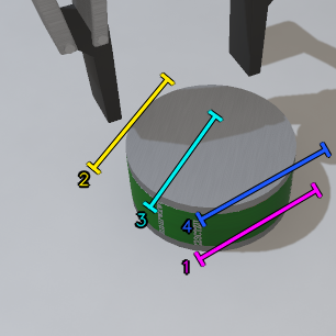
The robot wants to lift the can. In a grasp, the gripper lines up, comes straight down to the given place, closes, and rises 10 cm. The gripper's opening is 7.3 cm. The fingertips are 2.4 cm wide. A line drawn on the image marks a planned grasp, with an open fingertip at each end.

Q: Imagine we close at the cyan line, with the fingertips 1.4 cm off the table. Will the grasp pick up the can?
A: No.
